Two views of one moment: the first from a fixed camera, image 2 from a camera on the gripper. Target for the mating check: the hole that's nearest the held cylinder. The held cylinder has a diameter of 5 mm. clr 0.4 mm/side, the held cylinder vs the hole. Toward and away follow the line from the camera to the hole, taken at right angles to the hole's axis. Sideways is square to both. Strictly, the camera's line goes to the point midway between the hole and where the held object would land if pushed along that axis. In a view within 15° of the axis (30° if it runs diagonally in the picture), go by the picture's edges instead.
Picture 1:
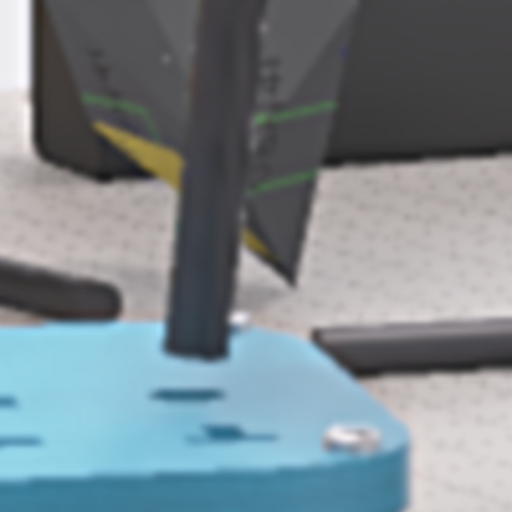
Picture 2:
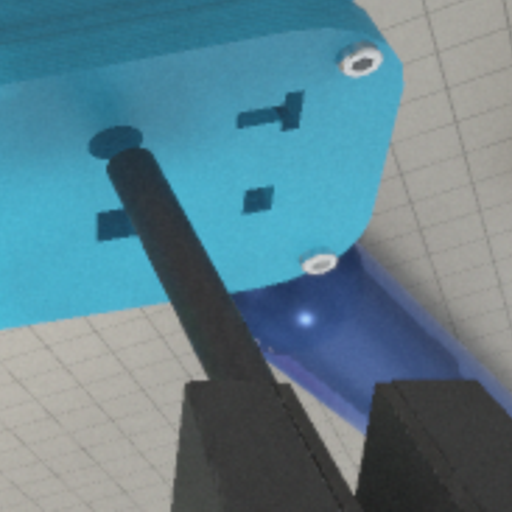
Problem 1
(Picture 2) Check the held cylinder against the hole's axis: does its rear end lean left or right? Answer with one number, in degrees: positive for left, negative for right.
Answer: -5
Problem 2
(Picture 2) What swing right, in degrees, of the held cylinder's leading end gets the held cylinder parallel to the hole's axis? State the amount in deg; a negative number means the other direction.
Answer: 5
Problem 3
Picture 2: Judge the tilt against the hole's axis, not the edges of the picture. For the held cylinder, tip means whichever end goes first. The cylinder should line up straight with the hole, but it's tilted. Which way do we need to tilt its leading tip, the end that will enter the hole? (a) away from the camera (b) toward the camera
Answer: b
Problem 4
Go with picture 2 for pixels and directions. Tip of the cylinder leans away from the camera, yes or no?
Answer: Yes
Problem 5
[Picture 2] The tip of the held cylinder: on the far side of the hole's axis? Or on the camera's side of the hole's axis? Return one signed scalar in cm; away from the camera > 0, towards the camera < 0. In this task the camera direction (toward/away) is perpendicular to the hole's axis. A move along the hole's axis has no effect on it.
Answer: 0.0
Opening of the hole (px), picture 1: (187, 394)
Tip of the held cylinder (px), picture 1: (195, 354)
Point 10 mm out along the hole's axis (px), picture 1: (186, 260)
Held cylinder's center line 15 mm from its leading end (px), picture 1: (216, 153)
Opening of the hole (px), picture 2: (115, 142)
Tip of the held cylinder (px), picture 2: (130, 164)
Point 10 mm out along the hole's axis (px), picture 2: (149, 229)
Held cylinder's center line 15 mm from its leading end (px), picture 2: (198, 295)
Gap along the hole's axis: 0.3 cm
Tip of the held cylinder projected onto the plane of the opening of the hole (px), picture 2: (120, 139)
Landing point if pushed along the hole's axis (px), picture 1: (195, 395)
